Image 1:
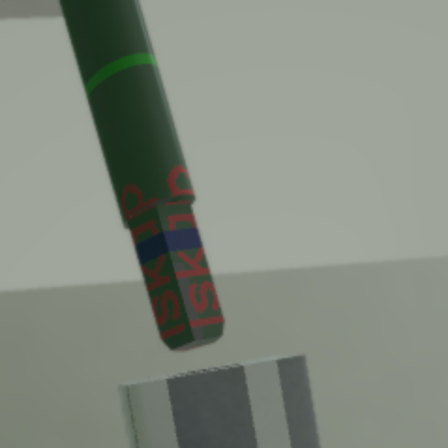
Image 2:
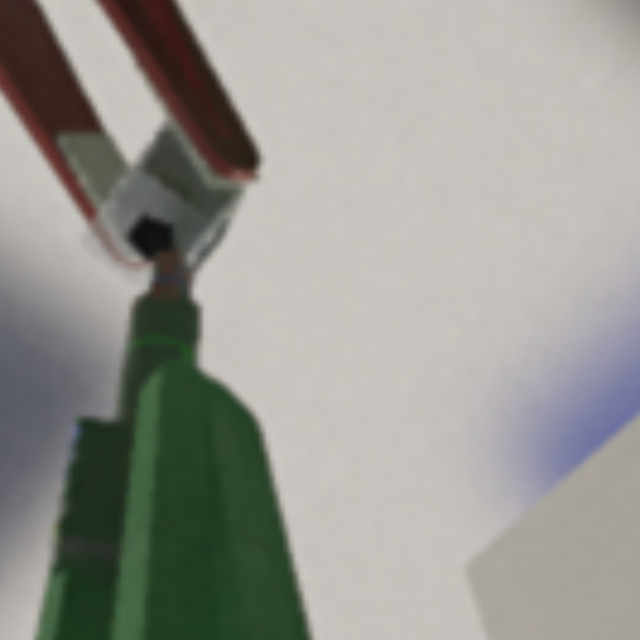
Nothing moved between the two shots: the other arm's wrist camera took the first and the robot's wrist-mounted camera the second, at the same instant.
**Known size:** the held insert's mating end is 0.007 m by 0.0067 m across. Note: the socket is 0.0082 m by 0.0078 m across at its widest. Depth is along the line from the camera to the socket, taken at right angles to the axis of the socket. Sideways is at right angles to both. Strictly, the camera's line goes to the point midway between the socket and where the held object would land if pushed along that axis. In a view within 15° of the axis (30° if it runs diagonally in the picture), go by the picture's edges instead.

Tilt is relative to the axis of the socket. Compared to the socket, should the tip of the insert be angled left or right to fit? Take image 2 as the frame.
Right.

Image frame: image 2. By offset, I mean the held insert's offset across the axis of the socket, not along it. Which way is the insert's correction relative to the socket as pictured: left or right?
Left

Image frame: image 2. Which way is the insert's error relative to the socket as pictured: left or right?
Right

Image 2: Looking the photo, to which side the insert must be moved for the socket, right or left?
Left

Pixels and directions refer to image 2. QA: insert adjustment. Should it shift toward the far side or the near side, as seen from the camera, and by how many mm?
Near side, 1 mm

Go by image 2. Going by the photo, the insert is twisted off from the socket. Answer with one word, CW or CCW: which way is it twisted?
CCW

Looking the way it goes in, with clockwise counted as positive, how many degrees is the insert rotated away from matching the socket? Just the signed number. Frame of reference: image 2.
-27

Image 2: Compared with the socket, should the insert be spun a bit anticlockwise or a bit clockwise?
clockwise
